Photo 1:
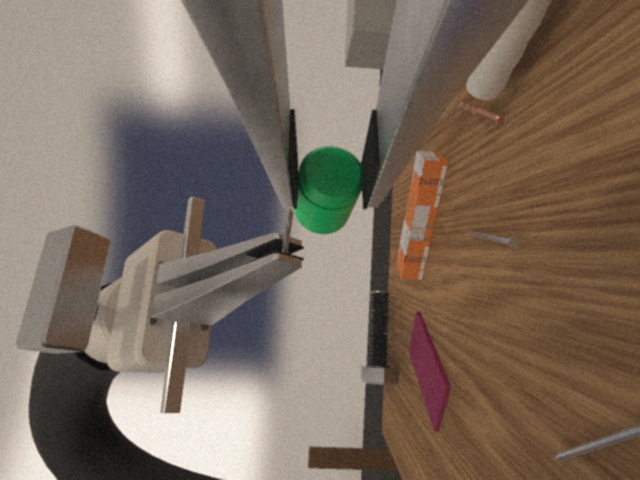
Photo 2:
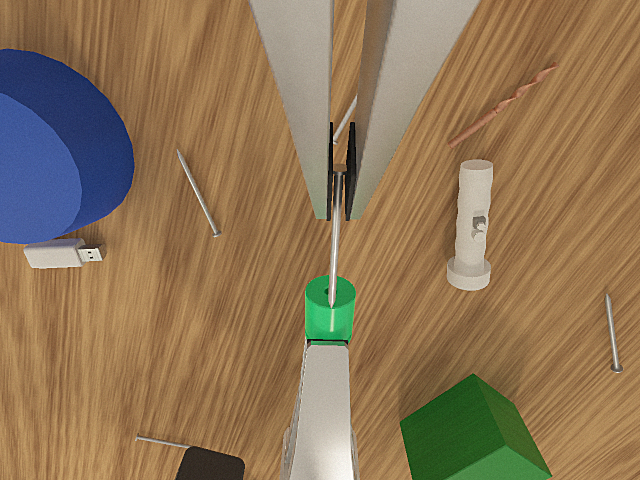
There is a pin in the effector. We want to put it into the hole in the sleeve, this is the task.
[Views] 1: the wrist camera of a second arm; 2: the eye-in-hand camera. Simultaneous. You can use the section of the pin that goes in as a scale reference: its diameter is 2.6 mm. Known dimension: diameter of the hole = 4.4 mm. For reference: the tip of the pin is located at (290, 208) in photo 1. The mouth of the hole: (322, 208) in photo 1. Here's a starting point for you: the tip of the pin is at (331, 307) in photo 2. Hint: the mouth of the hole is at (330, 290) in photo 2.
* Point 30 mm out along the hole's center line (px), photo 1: (312, 240)
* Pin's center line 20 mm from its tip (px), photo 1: (287, 230)
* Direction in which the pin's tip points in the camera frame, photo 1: [0.12, -0.35, -0.93]
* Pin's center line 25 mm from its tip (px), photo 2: (334, 248)
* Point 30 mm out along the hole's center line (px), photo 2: (334, 220)
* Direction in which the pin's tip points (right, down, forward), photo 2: [-0.03, 0.83, 0.55]
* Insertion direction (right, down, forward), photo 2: [-0.03, 0.83, 0.55]
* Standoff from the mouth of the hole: 1.1 mm
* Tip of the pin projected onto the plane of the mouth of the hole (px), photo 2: (331, 310)
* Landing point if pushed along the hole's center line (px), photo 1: (290, 206)

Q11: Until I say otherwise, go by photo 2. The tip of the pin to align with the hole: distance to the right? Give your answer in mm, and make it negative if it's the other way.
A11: -0.6

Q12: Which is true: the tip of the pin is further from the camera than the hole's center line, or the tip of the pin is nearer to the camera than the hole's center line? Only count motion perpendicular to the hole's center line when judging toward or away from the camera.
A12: Nearer

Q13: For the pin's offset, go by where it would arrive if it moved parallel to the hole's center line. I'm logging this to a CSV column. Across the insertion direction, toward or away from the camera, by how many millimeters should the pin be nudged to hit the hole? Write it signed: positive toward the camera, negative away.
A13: -10.6

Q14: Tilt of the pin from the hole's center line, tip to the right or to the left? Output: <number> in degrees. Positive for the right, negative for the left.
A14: 0
